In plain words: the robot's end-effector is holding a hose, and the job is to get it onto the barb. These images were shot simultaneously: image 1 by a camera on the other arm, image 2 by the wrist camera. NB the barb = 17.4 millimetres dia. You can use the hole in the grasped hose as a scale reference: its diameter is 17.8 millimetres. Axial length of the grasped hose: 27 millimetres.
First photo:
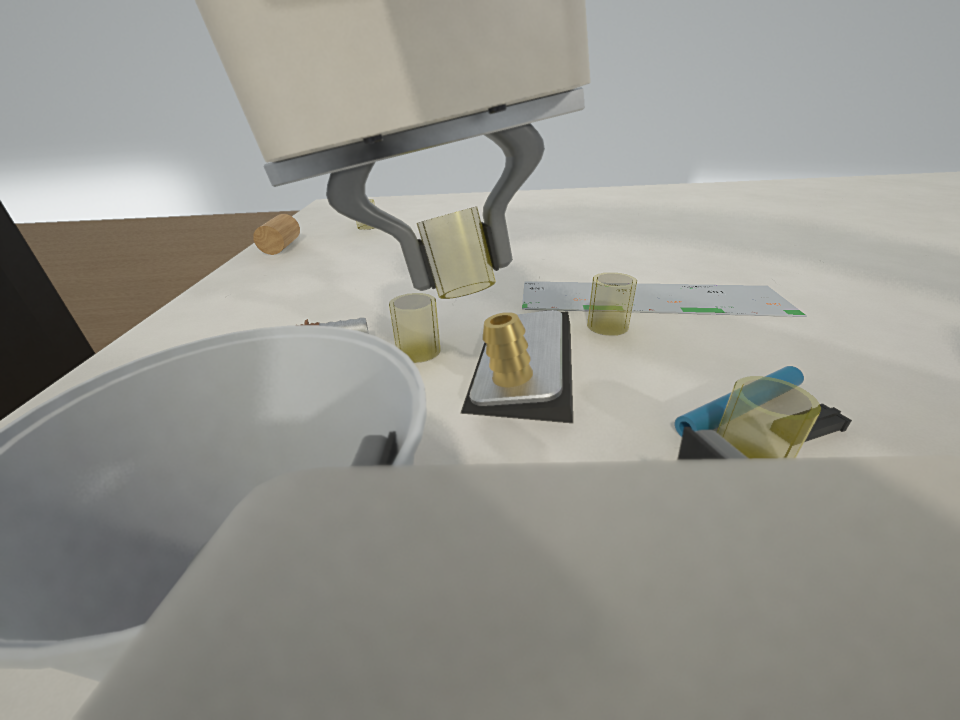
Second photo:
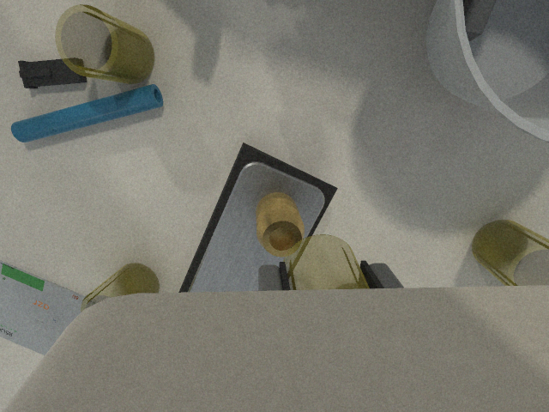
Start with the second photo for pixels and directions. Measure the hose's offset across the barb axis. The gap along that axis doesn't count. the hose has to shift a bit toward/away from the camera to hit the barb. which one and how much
toward, 4 mm

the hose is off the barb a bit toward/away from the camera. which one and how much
away, 4 mm

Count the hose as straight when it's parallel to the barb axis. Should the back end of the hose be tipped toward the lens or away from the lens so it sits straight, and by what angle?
Toward the lens, 9°

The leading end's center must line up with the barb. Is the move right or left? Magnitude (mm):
Left, 9 mm

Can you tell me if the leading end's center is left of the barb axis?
No
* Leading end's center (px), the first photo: (467, 289)
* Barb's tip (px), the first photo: (500, 319)
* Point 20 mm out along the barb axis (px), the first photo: (490, 270)
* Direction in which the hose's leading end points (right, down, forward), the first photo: [0.25, 0.90, 0.34]
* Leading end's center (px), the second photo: (318, 263)
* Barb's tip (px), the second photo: (282, 239)
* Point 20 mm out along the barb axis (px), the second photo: (288, 269)
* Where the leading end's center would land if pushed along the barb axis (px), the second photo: (310, 242)
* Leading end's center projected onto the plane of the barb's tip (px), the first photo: (476, 326)

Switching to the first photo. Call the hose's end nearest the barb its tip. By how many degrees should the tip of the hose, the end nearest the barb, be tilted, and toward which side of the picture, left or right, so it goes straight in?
2° to the left

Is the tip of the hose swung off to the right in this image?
Yes.
